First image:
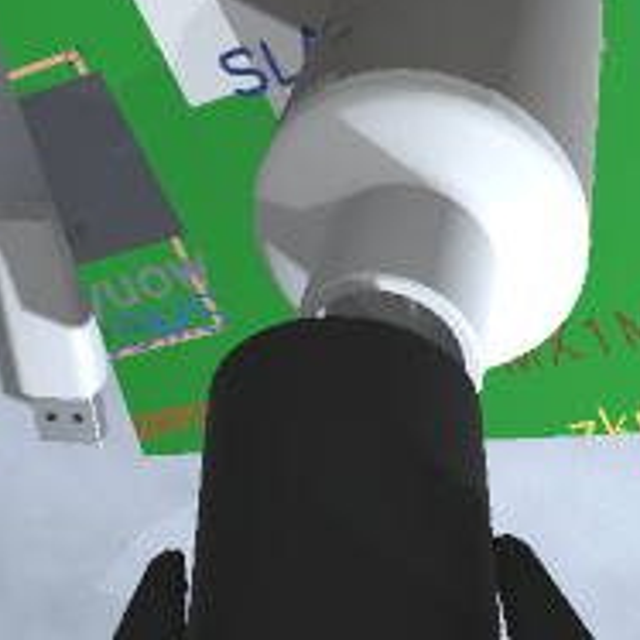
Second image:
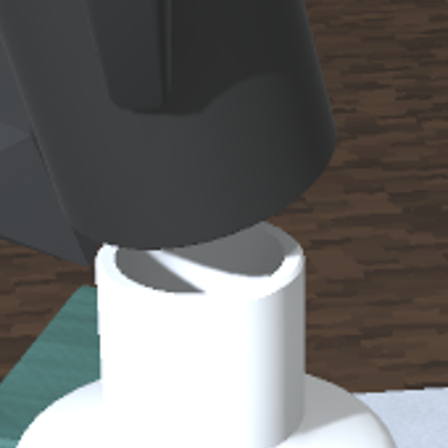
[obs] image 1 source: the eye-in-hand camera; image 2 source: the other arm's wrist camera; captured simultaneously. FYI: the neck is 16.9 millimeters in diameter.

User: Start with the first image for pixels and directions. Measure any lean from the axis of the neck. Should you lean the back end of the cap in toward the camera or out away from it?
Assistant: toward
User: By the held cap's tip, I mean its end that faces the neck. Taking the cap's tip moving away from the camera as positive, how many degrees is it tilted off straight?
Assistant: -10°
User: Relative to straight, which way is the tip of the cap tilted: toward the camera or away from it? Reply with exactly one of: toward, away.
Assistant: toward
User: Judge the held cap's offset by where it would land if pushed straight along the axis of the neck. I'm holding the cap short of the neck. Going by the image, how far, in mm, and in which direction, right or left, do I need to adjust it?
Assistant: 2.4 mm, right
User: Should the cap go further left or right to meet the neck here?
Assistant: right
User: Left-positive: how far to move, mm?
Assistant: -2.4 mm
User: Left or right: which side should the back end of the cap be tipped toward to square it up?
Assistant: Left
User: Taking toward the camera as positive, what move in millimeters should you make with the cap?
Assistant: 0.9 mm
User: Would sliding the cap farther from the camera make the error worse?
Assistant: Yes
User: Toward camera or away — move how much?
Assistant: 0.9 mm toward the camera.
